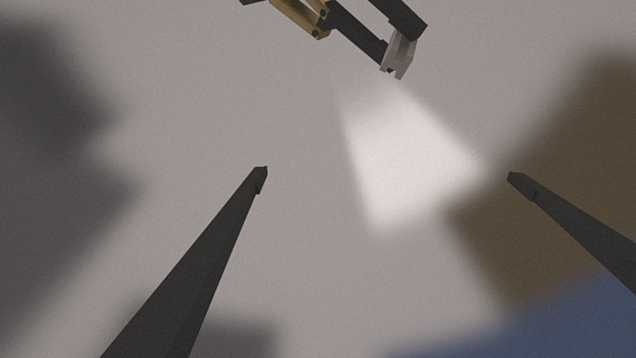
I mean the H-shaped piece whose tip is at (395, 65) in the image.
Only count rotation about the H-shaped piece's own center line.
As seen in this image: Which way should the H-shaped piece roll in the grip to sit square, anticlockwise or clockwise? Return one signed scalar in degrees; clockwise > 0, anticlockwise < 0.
4.8
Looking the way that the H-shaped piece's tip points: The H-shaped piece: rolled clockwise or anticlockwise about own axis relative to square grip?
clockwise
